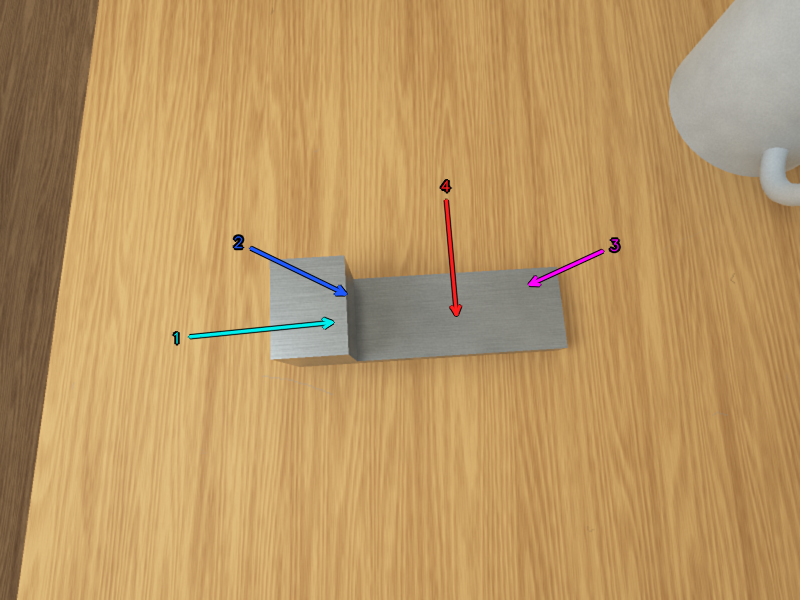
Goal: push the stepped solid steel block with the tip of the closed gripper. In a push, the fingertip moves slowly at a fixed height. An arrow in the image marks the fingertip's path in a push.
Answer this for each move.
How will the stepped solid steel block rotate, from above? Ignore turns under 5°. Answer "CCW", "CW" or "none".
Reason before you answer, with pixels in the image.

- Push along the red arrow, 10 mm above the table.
Center of mass: (386, 316)
Path: (446, 200) to (456, 314)
Looking along the push, its line passes 34 mm left of the center of mass.
Pushing on the left turns it clockwise.
Answer: CW
